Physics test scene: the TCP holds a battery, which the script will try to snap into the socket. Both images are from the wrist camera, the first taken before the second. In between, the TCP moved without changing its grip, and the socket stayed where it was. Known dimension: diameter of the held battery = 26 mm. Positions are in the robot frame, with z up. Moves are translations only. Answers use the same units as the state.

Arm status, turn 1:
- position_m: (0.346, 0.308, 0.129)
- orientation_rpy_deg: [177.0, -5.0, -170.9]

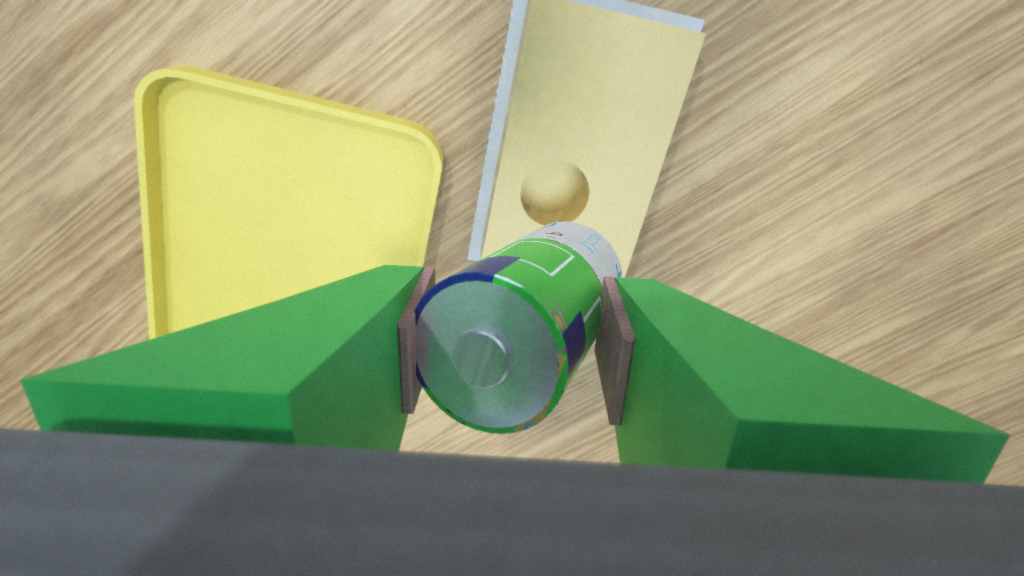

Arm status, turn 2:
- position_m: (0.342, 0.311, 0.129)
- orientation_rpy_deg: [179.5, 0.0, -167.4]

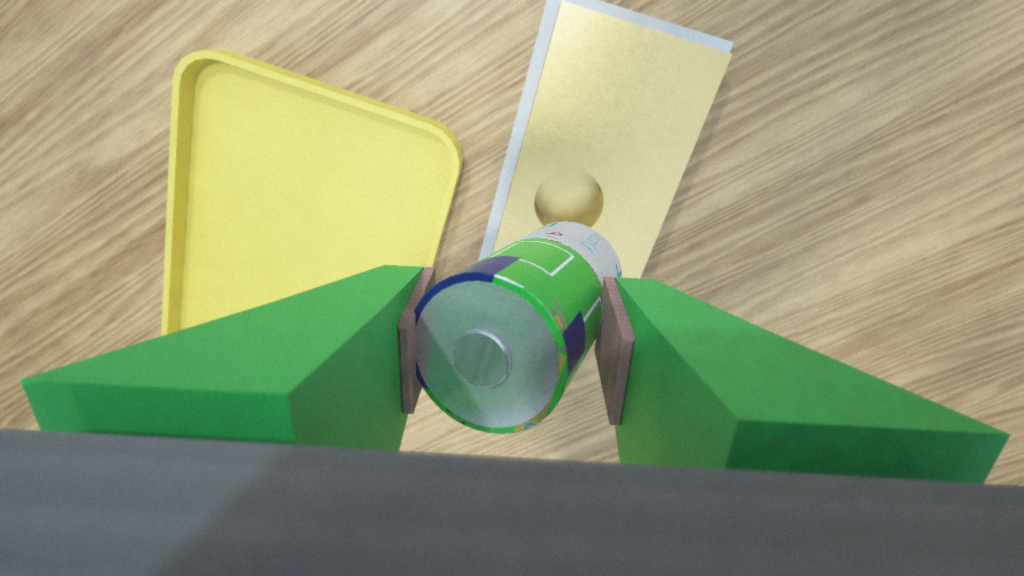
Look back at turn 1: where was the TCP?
(0.346, 0.308, 0.129)
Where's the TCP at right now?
(0.342, 0.311, 0.129)
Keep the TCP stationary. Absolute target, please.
(0.342, 0.311, 0.129)
